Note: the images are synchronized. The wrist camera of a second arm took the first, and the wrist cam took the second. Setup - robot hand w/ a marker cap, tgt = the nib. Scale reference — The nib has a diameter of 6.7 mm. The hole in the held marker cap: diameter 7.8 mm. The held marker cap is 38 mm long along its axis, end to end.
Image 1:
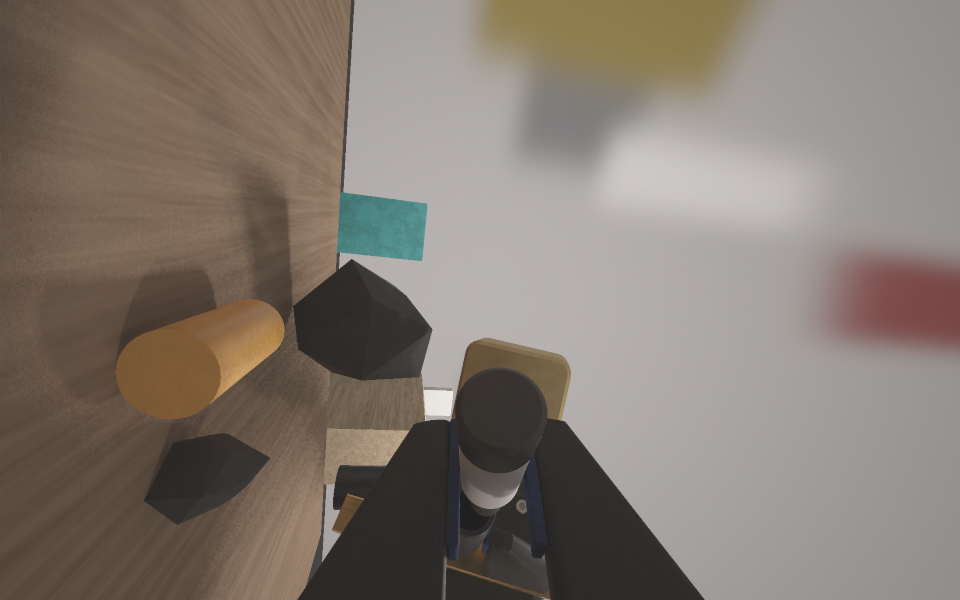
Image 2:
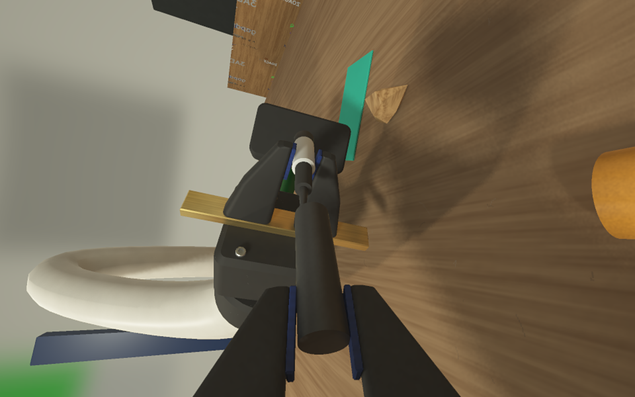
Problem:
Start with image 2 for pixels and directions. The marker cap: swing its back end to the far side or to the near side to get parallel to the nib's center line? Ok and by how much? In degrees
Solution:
0°
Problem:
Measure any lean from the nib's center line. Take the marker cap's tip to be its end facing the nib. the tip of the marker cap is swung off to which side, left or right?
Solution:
left
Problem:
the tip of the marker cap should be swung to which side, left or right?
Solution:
right
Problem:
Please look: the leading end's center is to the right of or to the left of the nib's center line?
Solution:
right
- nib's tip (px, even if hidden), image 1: (484, 508)
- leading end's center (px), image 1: (471, 508)
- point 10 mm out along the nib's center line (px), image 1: (482, 517)
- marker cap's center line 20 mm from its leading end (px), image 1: (467, 524)
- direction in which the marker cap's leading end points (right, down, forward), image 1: [0.07, -0.61, -0.79]
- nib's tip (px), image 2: (303, 206)
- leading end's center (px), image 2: (311, 214)
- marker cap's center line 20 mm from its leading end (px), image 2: (316, 267)
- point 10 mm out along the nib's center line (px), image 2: (303, 228)
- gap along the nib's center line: 3.8 mm
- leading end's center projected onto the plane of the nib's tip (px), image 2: (311, 206)
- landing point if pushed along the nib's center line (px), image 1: (471, 504)
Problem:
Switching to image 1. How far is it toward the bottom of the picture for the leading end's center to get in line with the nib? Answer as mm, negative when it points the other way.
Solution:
0.6
